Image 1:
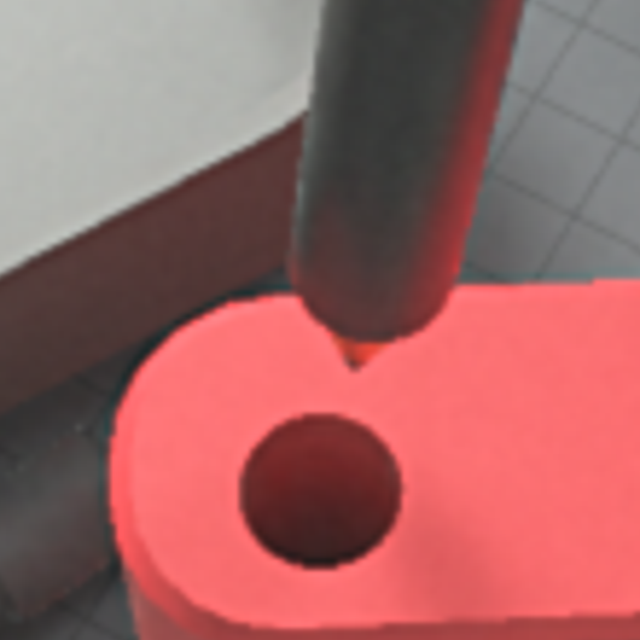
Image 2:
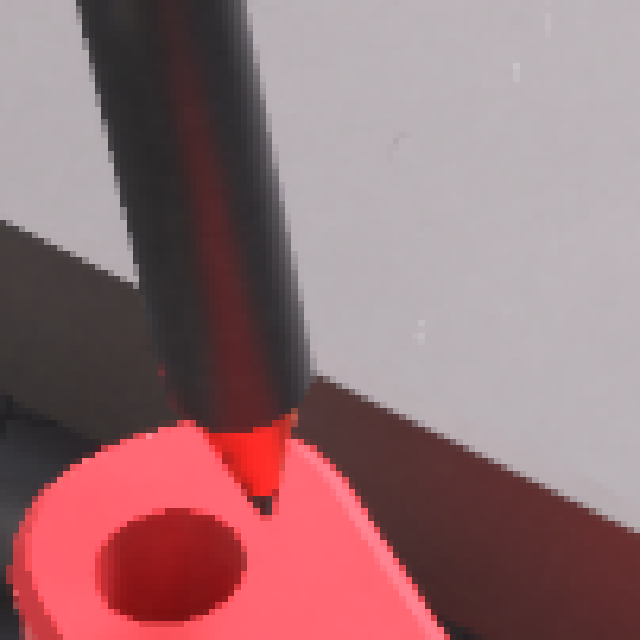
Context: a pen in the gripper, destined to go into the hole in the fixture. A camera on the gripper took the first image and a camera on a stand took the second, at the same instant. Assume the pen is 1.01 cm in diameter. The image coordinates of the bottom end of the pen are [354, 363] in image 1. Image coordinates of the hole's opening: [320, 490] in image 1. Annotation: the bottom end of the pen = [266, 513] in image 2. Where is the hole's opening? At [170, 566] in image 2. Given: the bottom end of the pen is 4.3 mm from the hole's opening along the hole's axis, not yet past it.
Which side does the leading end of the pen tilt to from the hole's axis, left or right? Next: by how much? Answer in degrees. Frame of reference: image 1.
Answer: 5° left
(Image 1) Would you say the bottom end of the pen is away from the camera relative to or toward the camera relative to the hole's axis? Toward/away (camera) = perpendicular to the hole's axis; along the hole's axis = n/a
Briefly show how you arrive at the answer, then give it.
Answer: Image 1: leading end at [354, 363], hole at [320, 490]
Image 2: leading end at [266, 513], hole at [170, 566]
Let g be the gap along the axis, d the offset away from image 1's camera, and s the offset to the right in image 1
s ≈ 2.6 mm
In image 1 it looks 7.8 mm out along the axis: 0.35 g + 0.94 d - 0.02 s = 7.8
In image 2 it looks 2.3 mm out along the axis: 0.65 g + 0.2 d - 0.73 s = 2.3
Solving: g = 4.4 mm, d = 6.7 mm
=> away
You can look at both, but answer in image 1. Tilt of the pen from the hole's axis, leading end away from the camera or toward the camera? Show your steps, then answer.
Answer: If it were straight, the pen would be seen about 23° from end-on
It's seen about 21° from end-on
Its rear end leans 23 - 21 = 2° toward the camera, so its leading end points away from the camera
=> away
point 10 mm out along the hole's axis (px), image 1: [316, 432]
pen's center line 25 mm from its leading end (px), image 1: [384, 206]
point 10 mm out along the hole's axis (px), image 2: [151, 473]
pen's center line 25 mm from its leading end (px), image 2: [222, 295]
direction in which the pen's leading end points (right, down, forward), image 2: [-0.01, 0.59, 0.81]
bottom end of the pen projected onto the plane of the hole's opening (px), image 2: [274, 552]
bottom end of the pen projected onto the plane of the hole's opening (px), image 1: [355, 389]
